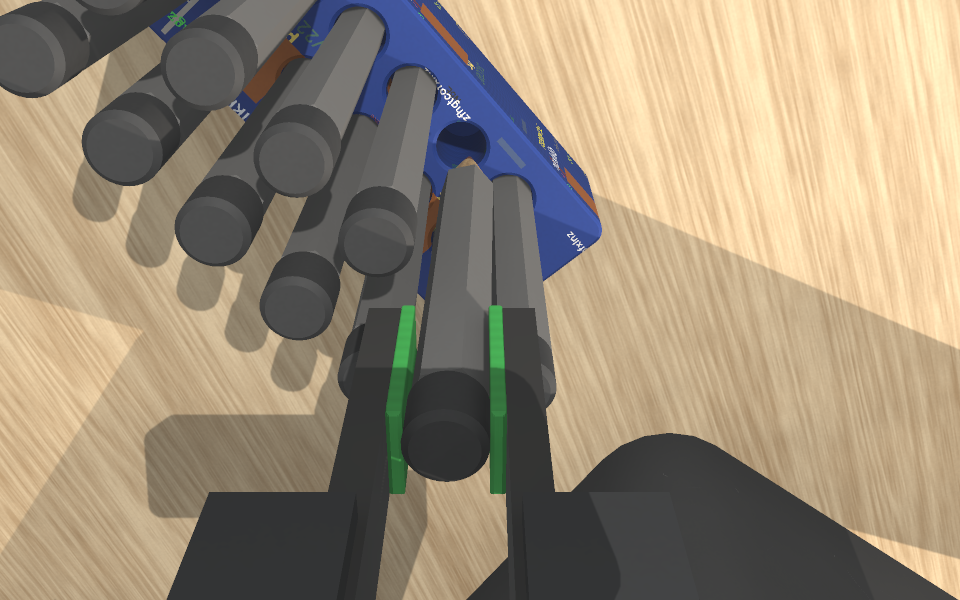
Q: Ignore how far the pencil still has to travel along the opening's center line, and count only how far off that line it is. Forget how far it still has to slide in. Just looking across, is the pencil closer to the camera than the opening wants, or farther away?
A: farther away

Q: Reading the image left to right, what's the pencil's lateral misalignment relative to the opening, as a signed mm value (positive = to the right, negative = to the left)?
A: +1.9 mm
